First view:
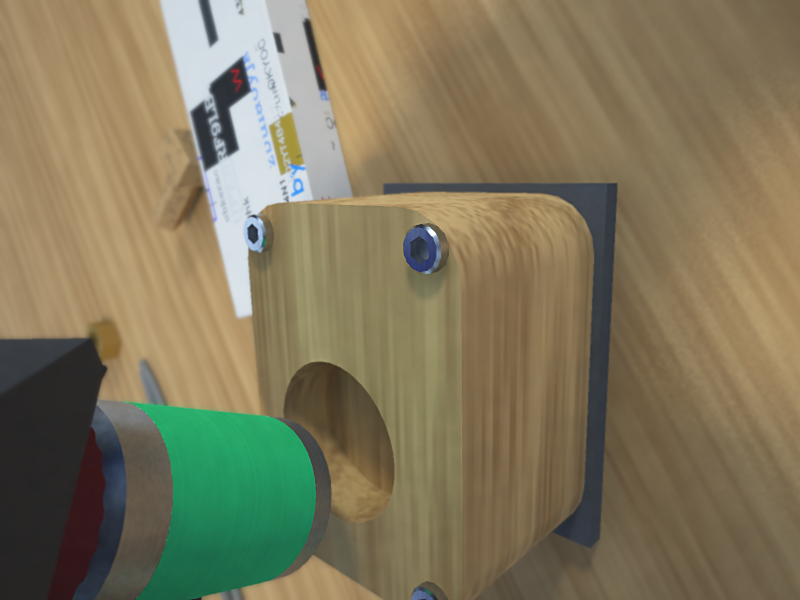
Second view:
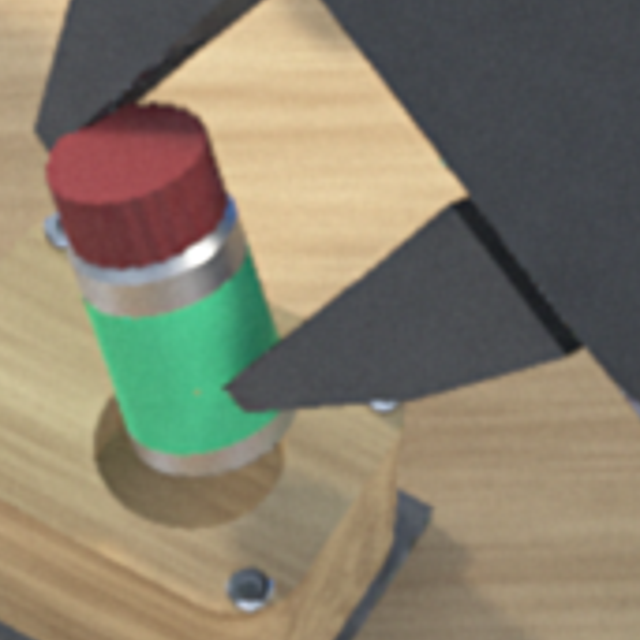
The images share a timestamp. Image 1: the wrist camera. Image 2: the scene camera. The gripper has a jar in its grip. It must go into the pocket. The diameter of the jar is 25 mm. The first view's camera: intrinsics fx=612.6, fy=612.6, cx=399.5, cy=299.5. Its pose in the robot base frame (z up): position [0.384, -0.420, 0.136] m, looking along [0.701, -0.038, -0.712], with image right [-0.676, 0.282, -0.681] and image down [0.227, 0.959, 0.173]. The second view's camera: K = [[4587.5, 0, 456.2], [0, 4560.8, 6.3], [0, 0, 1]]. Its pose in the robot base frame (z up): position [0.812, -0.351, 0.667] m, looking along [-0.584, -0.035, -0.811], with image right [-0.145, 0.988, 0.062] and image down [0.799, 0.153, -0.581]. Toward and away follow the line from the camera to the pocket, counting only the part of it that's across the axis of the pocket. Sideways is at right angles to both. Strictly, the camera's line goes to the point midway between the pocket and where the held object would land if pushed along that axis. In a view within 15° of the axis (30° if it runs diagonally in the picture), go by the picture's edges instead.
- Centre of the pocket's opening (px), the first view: (334, 442)
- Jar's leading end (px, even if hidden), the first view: (277, 495)
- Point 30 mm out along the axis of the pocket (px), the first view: (171, 515)
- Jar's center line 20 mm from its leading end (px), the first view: (179, 500)
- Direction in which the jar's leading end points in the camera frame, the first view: [0.50, 0.23, 0.83]
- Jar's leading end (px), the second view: (219, 429)
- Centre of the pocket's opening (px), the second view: (190, 444)
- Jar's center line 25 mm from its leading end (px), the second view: (175, 297)
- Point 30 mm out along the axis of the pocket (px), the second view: (193, 339)
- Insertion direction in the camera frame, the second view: [-0.06, 0.58, 0.81]
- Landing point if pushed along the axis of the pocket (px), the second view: (217, 468)
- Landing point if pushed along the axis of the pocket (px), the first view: (330, 469)
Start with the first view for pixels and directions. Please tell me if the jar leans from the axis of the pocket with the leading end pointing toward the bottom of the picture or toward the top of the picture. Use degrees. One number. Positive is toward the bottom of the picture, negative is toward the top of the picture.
15
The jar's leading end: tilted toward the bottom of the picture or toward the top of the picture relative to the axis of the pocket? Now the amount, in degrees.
15° down
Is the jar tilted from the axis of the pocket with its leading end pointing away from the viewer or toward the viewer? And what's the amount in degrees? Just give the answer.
22° away
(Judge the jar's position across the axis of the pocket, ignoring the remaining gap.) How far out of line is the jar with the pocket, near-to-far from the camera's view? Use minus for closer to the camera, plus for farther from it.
+4.2 mm
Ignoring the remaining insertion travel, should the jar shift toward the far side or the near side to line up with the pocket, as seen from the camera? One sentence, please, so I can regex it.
It should shift toward the near side.
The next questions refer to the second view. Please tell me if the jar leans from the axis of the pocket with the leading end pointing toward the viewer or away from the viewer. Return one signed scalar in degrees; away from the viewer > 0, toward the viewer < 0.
-21
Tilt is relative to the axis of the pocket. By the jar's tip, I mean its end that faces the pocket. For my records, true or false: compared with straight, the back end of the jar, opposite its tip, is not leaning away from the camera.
False
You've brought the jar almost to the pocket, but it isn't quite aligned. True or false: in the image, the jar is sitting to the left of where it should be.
False
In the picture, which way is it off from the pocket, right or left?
right
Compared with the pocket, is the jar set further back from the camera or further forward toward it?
Further forward
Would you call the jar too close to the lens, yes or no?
Yes
